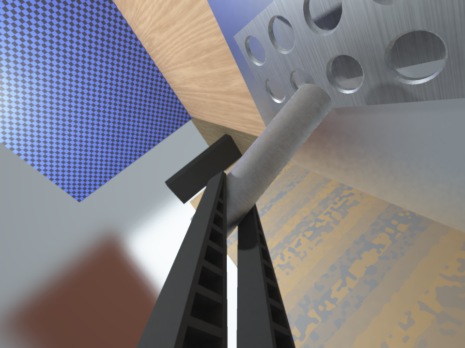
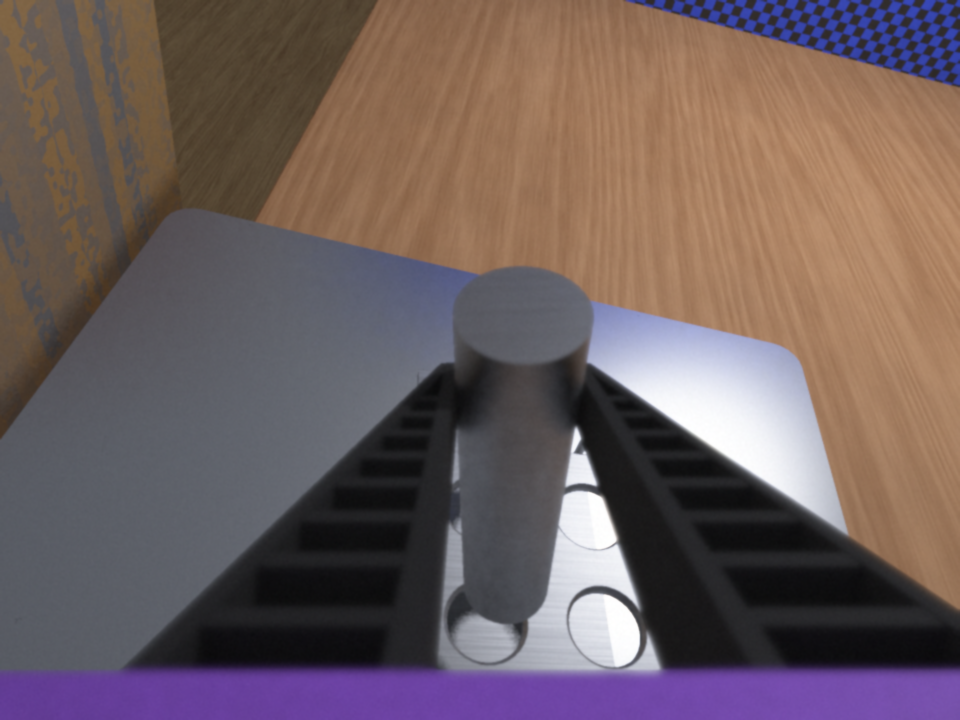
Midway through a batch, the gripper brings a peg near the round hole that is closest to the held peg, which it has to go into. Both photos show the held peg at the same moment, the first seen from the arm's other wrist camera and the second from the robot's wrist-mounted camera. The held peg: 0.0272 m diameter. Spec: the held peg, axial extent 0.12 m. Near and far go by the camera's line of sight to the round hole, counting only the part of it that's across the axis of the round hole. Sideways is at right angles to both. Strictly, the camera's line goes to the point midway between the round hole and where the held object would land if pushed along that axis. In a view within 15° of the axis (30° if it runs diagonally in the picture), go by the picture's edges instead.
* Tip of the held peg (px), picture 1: x=314, y=98
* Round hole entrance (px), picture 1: x=343, y=74
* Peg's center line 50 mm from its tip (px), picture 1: x=271, y=151
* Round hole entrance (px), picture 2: x=486, y=620
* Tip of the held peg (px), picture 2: x=505, y=582
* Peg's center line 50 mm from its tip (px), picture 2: x=511, y=501
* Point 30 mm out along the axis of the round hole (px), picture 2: x=505, y=584
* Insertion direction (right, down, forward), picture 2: [-0.20, 0.66, 0.73]
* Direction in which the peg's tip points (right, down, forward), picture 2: [0.00, 0.67, 0.74]
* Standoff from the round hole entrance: 31.1 mm
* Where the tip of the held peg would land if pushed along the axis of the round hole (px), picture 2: x=486, y=619
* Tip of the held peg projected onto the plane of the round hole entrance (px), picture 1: x=343, y=74
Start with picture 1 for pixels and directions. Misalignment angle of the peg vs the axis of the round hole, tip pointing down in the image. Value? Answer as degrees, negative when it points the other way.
-10
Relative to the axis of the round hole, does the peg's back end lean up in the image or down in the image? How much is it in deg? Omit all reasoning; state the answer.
Down, 10°
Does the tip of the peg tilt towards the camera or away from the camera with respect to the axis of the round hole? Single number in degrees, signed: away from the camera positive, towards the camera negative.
-5
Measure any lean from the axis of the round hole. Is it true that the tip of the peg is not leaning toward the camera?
No
